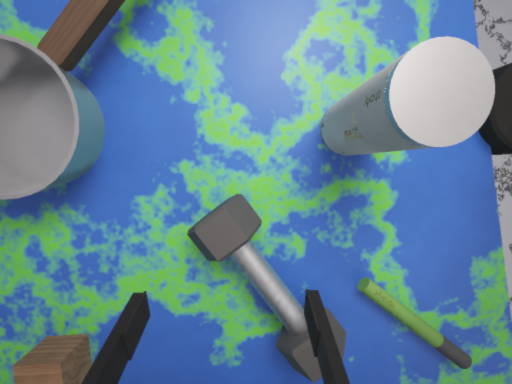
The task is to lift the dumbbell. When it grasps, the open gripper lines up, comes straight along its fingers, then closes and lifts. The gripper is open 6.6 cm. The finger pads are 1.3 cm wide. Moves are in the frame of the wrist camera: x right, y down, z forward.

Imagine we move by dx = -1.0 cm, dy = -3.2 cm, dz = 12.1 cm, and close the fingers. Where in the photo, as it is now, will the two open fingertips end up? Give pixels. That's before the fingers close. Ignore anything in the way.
(192, 208) and (268, 208)

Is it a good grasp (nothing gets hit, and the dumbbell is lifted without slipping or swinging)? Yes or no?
No
